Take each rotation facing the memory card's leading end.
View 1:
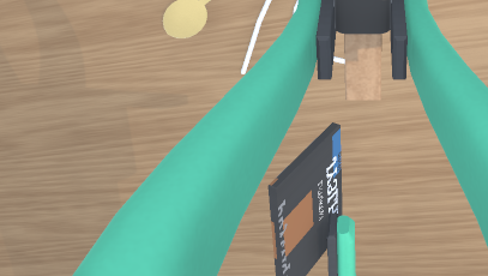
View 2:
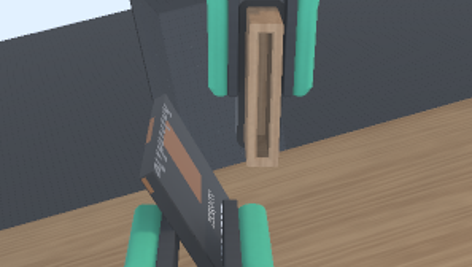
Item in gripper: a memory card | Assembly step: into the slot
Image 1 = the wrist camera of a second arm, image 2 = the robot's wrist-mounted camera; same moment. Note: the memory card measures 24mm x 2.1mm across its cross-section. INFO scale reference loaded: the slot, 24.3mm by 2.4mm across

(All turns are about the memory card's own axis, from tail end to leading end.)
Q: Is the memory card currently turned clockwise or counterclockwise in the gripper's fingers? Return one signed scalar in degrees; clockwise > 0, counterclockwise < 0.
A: 29

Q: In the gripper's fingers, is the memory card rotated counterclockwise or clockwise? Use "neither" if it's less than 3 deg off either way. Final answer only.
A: Clockwise
